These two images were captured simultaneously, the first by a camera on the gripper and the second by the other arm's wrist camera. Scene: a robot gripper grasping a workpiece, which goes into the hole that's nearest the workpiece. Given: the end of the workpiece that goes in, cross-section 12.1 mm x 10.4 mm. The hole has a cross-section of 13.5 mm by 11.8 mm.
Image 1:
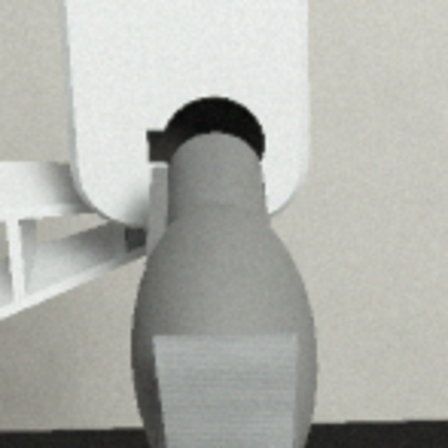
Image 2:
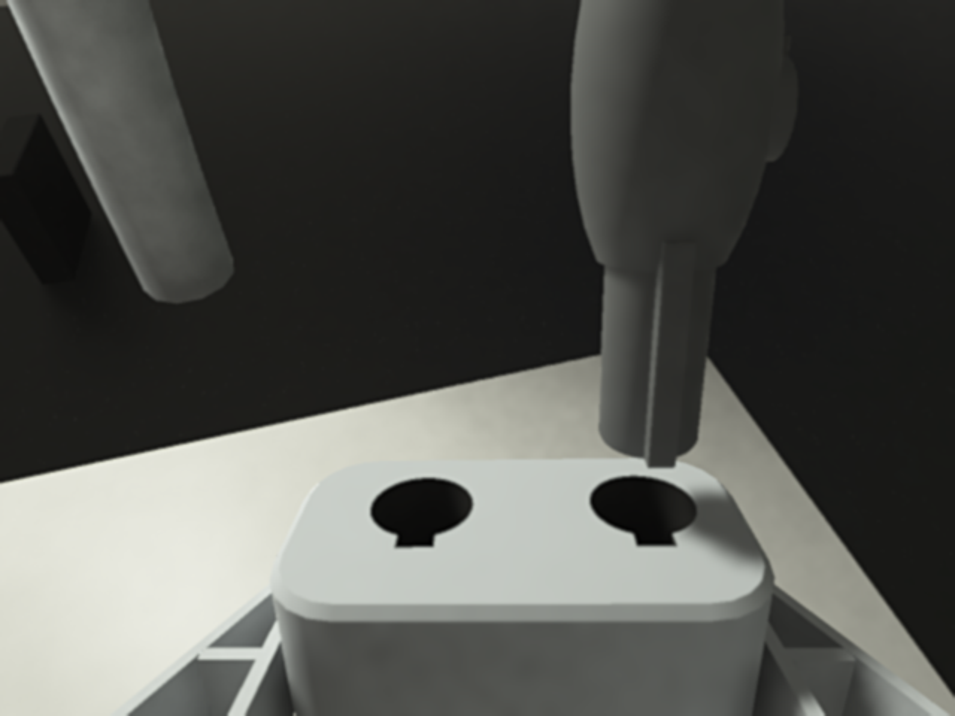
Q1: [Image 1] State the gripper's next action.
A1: It's lined up and straight, so push it straight in.
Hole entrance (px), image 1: x=213, y=144
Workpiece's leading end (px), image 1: x=214, y=175
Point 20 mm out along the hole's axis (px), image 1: x=217, y=221
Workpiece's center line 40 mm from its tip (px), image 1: x=224, y=377
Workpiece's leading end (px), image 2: x=647, y=436
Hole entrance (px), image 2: x=642, y=503
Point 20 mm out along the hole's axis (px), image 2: x=654, y=337
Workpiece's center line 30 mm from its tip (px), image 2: x=668, y=145
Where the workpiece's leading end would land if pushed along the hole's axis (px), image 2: x=642, y=503
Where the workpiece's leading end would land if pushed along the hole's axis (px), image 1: x=213, y=144
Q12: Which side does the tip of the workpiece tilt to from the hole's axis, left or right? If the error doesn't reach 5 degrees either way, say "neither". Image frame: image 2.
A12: neither
